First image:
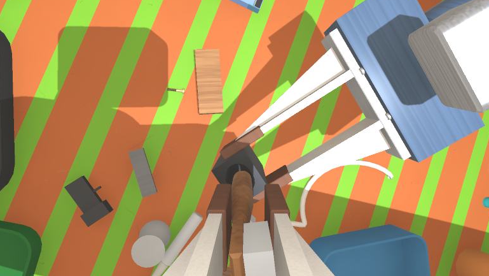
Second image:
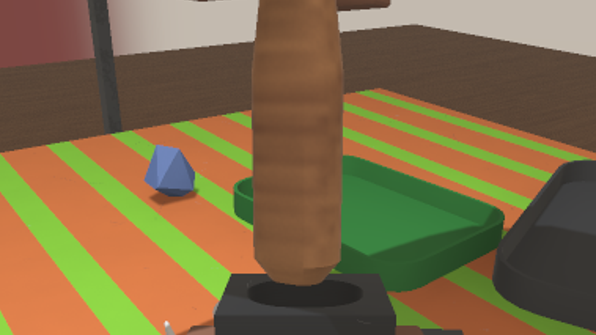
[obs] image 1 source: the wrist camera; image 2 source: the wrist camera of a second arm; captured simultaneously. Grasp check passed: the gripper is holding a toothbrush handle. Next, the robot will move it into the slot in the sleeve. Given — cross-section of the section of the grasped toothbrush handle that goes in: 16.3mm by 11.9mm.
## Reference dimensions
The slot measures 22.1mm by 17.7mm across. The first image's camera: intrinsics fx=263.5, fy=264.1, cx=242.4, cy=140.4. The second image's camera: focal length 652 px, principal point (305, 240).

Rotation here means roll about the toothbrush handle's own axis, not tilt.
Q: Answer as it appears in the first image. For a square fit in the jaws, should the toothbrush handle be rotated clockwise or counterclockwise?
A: clockwise
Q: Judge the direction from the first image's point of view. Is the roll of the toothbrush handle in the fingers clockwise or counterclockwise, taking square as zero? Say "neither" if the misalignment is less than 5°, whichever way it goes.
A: counterclockwise
